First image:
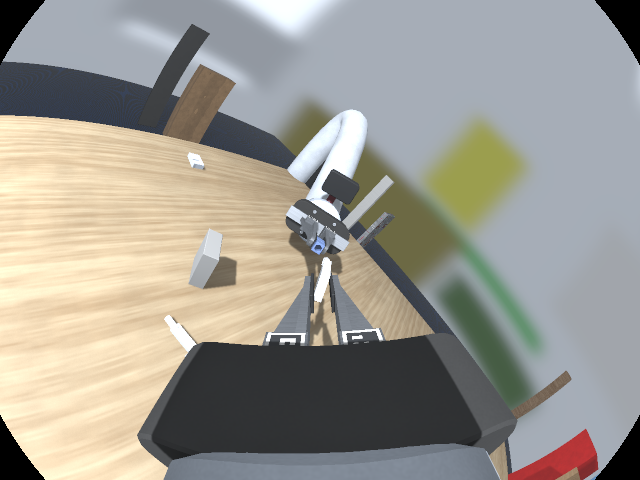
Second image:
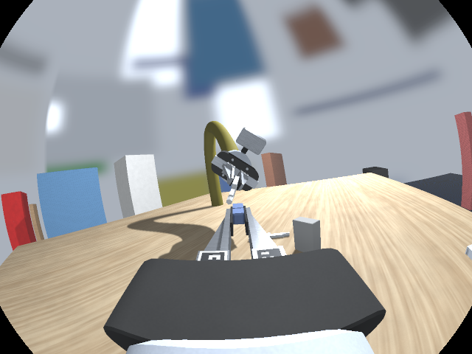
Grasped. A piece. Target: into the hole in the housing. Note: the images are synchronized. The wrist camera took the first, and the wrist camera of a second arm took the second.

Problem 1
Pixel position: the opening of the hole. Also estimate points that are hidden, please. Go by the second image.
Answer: (238, 208)
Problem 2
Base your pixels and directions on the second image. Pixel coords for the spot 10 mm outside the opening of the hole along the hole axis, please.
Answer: (237, 204)
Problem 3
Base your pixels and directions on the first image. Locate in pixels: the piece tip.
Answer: (326, 260)
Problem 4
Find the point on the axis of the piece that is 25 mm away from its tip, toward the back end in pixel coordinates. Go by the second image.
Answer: (231, 193)
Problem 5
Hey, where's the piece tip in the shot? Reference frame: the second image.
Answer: (229, 202)
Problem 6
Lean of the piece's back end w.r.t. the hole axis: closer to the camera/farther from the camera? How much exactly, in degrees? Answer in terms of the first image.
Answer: 6° closer
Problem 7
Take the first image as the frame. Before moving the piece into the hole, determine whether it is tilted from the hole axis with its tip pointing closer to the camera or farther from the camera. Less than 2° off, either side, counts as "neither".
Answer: Farther
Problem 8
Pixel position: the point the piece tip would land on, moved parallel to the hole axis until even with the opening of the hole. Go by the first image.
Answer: (325, 253)
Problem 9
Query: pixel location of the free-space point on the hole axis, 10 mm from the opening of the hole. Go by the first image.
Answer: (318, 251)
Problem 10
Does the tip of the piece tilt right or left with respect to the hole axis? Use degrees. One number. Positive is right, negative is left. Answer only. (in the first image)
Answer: 4
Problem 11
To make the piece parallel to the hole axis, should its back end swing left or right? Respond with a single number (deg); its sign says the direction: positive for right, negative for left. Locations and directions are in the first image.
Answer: 4
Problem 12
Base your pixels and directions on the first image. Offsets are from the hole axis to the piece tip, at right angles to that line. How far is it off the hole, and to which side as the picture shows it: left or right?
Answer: 7.3 mm to the right
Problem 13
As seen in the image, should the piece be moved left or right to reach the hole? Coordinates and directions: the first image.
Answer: Left
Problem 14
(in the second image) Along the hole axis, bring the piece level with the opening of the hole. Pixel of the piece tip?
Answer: (228, 209)
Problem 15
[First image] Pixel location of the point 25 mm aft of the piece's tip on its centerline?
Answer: (324, 267)
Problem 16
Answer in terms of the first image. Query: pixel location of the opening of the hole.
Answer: (318, 248)
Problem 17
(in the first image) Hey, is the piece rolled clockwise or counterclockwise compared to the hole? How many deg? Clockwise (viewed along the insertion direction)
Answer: Unclear from this view: somewhere between 7° clockwise and 27° counterclockwise. A closer look or another angle would help.
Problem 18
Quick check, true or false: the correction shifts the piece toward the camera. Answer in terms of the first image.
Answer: True
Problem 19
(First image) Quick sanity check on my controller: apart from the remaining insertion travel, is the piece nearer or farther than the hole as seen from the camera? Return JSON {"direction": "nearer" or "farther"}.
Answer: {"direction": "farther"}
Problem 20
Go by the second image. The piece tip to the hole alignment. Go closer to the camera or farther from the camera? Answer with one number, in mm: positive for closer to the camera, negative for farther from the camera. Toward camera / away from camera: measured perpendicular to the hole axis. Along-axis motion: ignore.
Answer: 1.4
